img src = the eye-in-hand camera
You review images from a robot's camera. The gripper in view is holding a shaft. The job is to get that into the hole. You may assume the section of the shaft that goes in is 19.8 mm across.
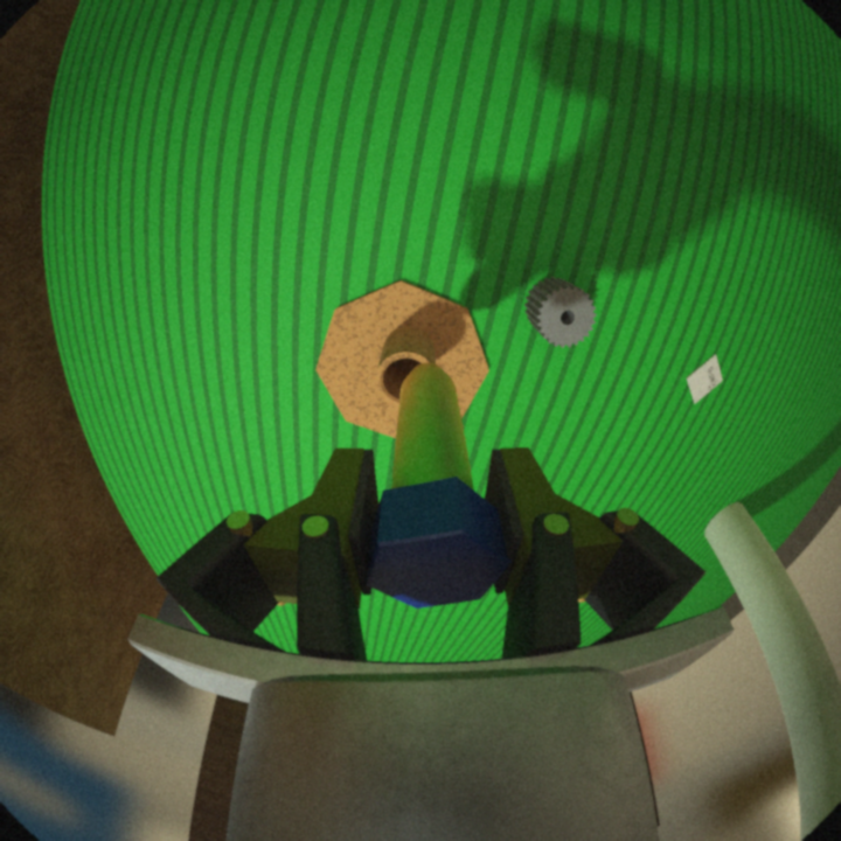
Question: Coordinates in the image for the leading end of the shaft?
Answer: (427, 378)
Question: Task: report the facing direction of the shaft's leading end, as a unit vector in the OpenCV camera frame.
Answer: [0.00, -0.54, 0.84]
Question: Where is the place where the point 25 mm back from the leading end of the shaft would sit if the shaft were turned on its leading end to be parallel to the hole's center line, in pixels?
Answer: (429, 412)
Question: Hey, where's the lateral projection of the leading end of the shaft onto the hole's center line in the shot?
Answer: (405, 396)
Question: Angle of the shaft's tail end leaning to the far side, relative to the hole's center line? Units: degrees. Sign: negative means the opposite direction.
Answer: 0
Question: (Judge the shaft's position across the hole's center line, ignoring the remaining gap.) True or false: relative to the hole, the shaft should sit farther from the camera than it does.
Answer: True
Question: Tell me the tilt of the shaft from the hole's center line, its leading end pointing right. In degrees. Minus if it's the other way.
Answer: 0
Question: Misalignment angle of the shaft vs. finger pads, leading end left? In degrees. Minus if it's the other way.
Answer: 0
